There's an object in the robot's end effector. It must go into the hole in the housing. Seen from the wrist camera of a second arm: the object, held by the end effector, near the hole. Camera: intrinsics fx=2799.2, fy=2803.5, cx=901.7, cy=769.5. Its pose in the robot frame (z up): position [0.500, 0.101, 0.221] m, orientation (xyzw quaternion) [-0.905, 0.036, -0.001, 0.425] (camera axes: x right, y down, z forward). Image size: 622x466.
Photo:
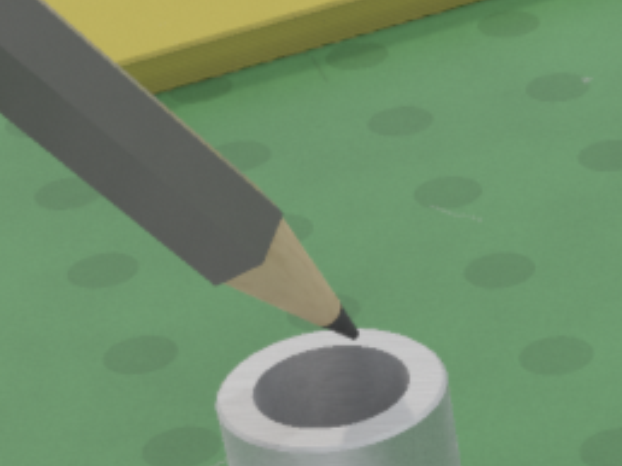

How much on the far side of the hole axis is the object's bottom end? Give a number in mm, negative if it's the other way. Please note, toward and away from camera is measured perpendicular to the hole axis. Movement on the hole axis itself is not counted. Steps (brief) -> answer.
Lower end at (355, 335), hole at (331, 386)
Gap along the axis ≈ 2.5 mm
Pushed straight in, it lands at (359, 357)
Its miss has a component of 23.9 px away from the camera
Scale that way ≈ 5.37 px/mm
Offset = 23.9 / 5.37 = 4.5 mm
Answer: 4.5
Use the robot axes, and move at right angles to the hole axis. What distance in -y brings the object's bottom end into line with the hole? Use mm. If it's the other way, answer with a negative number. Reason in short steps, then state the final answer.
Move right ≈ -3.1 mm, along [0.98, 0.18, 0.00]
Move away from the camera ≈ -4.5 mm, along [-0.18, 0.98, 0.00]
y: -3.1 × 0.18 + -4.5 × 0.98 = -5.0 mm
Answer: 5.0
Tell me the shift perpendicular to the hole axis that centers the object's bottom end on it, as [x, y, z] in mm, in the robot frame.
[-2.2, -4.9, 0.0]
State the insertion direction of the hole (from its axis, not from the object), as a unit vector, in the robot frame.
[0.00, 0.00, -1.00]
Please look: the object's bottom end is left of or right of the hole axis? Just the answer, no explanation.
Right
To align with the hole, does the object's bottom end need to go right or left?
Left
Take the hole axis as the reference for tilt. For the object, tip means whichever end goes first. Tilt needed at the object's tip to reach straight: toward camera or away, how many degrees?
Toward, 19°
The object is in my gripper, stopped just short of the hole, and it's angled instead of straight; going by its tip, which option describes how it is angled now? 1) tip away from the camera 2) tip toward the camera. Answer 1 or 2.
1
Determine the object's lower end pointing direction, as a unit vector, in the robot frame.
[0.43, 0.37, -0.82]
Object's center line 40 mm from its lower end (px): (75, 101)
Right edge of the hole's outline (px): (409, 374)
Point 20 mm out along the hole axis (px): (296, 198)
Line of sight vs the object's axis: 48°
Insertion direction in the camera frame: [0.03, 0.77, 0.64]
